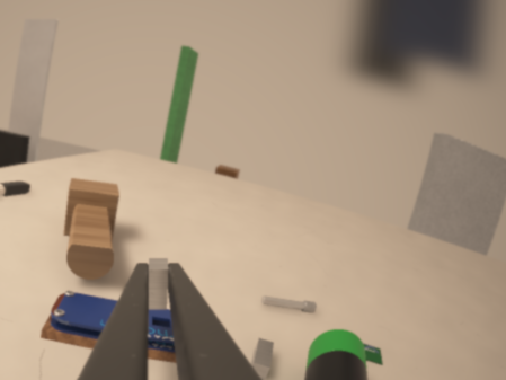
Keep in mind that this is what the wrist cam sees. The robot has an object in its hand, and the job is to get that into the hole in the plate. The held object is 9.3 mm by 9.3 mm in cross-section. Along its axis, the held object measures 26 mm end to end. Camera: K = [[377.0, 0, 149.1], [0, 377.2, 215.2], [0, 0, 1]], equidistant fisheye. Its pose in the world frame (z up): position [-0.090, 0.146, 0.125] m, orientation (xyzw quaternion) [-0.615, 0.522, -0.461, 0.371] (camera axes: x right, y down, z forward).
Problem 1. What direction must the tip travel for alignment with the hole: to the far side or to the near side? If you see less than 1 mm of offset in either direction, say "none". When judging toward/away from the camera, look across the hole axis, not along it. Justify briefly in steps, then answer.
Tip at [157, 303], hole at [161, 322]
Gap along the axis ≈ 14.6 mm
Pushed straight in, it lands at [152, 327]
Its miss has a component of 7.4 px to the near side
Scale that way ≈ 0.84 px/mm
Offset = 7.4 / 0.84 = 8.8 mm
=> far side
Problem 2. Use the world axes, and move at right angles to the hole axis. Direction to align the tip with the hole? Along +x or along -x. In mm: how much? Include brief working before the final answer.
Move right ≈ 4.1 mm, along [-0.11, -0.99, 0.01]
Move to the far side ≈ 8.9 mm, along [0.99, -0.11, -0.10]
x: 4.1 × -0.11 + 8.9 × 0.99 = 8.4 mm
=> +x, 8.4 mm
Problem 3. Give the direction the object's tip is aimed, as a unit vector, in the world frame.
[0.19, -0.17, -0.97]
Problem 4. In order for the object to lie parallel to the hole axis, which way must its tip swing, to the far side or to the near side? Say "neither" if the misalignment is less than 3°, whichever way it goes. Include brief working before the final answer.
If it were straight, the object would be seen about 66° from end-on
It's seen about 48° from end-on
Its rear end leans 66 - 48 = 18° to the near side, so its tip points to the far side
=> near side
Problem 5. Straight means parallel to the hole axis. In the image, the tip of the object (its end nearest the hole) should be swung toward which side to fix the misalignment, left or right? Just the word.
left
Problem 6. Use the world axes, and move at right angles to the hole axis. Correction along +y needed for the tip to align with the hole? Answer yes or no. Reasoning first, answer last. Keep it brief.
Move right ≈ 4.1 mm, along [-0.11, -0.99, 0.01]
Move to the far side ≈ 8.9 mm, along [0.99, -0.11, -0.10]
y: 4.1 × -0.99 + 8.9 × -0.11 = -5.0 mm
=> no
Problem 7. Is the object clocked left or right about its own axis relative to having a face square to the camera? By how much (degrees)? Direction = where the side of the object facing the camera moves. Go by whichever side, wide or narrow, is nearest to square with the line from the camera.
Can't tell exactly from this view: probably between 12° left and 18° right. A closer look or another angle would help.
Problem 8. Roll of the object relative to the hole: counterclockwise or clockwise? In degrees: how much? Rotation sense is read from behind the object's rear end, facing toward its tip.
Unclear from this view: probably between 9° clockwise and 21° counterclockwise. I'd look again from closer, or from another side.
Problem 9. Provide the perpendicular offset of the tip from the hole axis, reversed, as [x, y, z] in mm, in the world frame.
[8.3, -5.0, -0.9]
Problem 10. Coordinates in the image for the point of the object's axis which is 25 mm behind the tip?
[158, 265]
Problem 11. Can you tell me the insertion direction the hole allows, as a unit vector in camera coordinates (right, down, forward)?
[-0.18, 0.96, 0.20]
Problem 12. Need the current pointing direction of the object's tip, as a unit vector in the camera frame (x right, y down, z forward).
[0.00, 0.88, 0.48]
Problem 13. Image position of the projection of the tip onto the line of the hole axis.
[166, 298]
